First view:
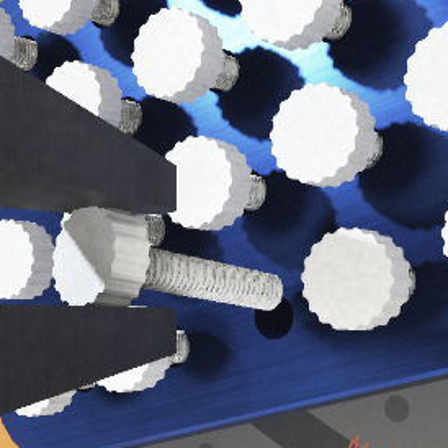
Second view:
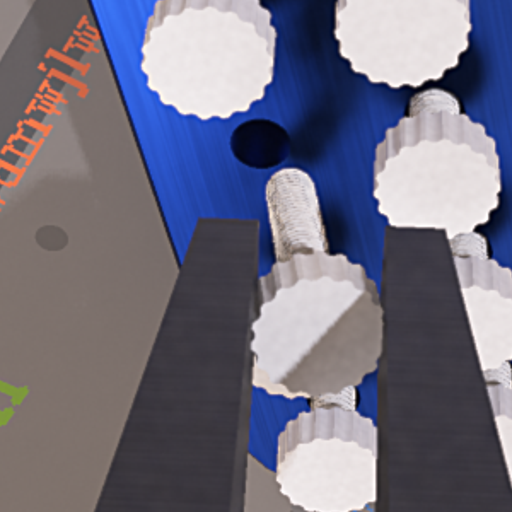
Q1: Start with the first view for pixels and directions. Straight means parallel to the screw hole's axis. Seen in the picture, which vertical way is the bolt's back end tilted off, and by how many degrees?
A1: Up, 7°

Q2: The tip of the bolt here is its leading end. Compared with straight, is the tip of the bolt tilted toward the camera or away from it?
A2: The tip is tilted 12° toward the camera.

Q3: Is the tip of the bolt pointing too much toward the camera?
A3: Yes

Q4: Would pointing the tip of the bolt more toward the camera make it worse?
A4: Yes

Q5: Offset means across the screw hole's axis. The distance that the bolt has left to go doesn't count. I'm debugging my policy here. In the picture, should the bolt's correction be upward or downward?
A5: Downward

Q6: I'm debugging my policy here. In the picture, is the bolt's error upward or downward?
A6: Upward

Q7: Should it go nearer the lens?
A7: No

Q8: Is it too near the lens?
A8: Yes

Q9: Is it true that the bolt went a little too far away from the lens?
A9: No
